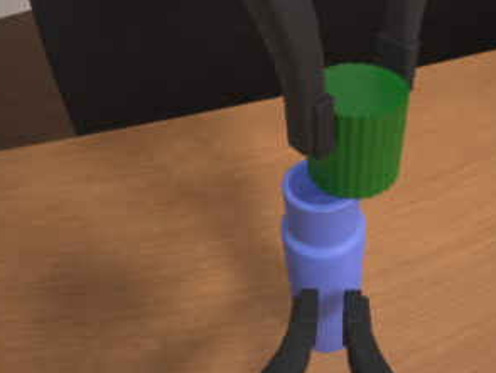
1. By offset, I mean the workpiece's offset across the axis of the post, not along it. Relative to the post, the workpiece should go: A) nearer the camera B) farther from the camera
A

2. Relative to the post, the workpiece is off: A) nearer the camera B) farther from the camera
B

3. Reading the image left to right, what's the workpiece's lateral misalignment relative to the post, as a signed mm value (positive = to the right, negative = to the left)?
+9.3 mm
